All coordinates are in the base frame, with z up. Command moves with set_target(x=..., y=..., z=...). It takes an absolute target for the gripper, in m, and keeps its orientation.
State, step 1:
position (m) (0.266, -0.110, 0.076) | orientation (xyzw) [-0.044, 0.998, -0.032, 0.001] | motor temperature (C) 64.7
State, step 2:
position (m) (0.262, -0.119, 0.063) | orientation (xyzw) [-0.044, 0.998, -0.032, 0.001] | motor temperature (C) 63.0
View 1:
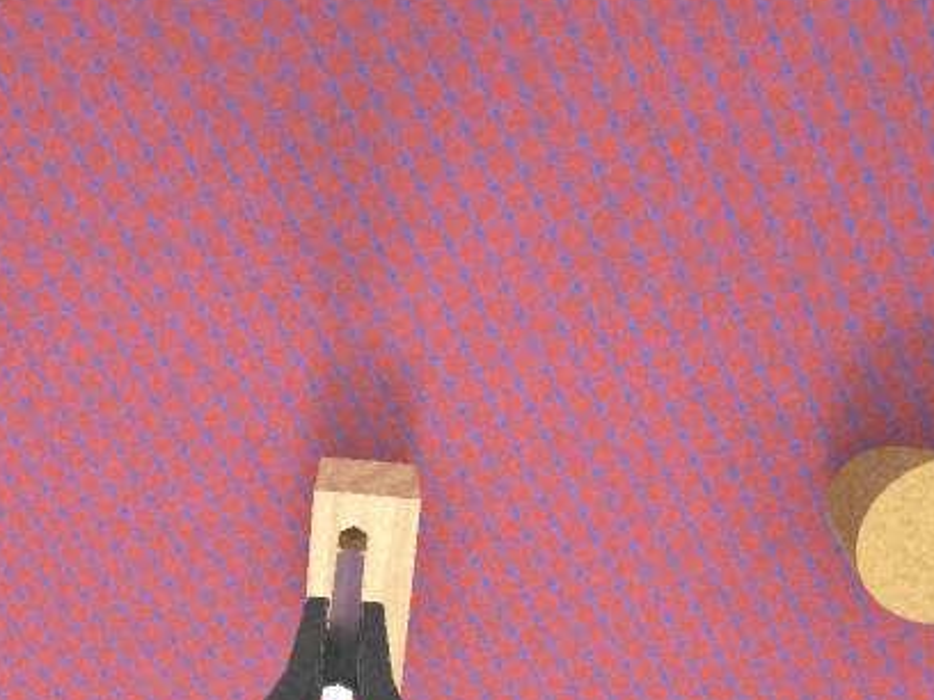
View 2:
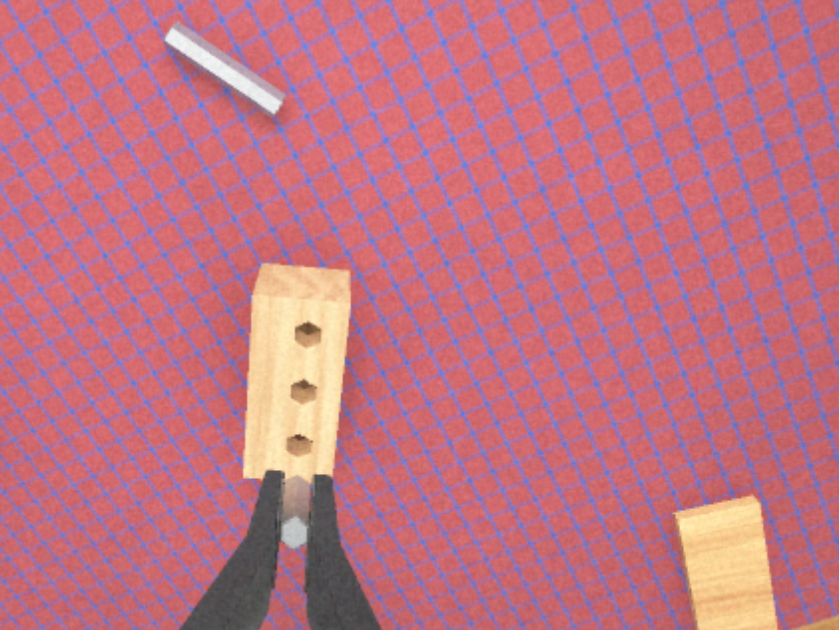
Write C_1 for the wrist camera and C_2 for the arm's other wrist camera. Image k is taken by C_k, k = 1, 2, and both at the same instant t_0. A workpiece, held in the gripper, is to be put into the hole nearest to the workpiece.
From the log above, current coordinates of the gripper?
(0.262, -0.119, 0.063)
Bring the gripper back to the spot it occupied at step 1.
set_target(x=0.266, y=-0.110, z=0.076)
